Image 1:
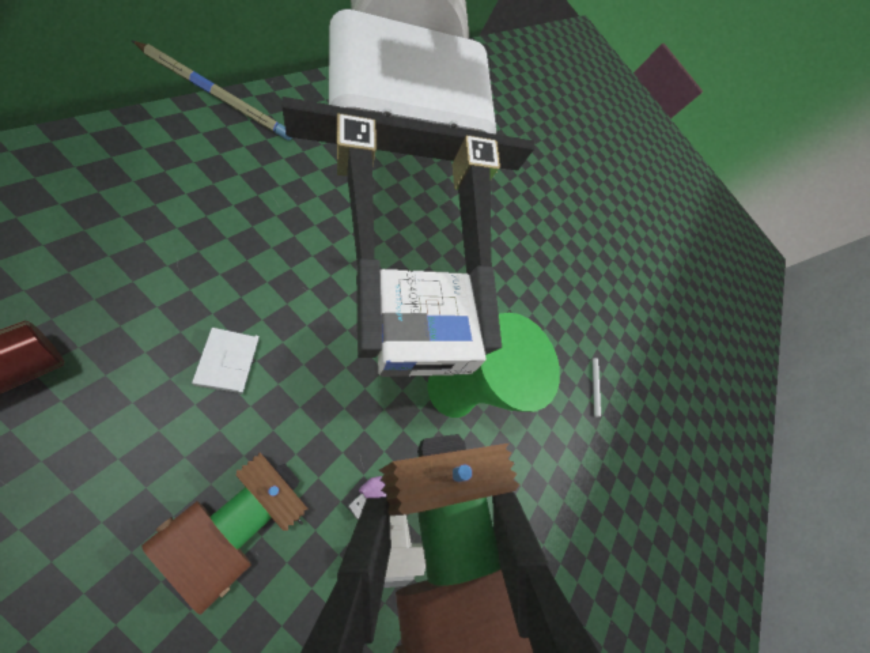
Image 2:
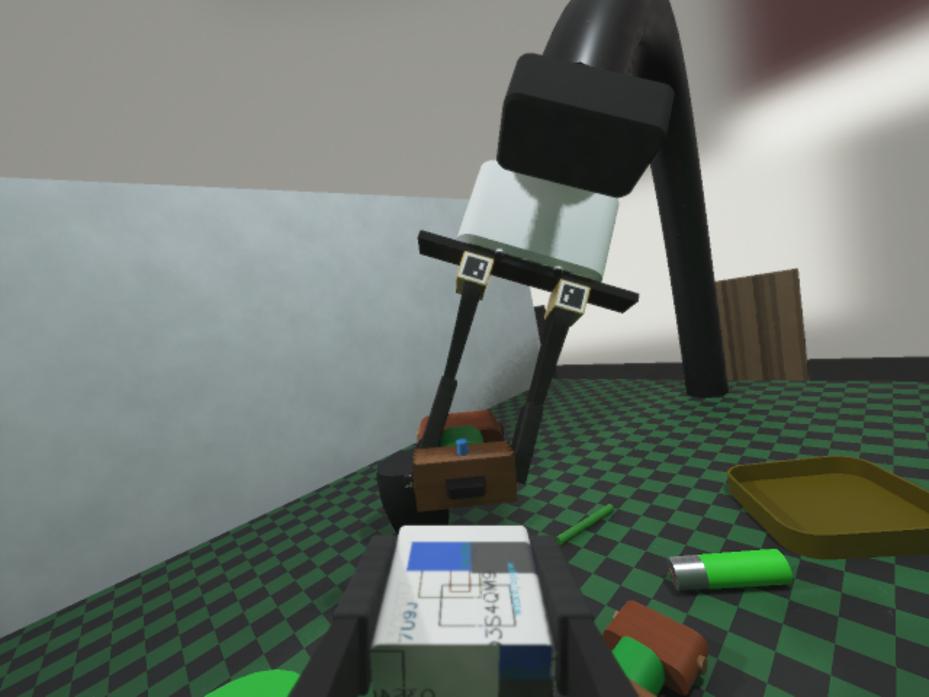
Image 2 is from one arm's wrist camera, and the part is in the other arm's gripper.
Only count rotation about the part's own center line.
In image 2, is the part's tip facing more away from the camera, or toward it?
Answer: toward

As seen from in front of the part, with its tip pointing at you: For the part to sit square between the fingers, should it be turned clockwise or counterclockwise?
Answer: clockwise

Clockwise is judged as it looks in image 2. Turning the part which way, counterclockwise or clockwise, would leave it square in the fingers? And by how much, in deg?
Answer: 20.3° clockwise

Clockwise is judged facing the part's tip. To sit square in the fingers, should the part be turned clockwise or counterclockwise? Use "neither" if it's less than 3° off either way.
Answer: clockwise
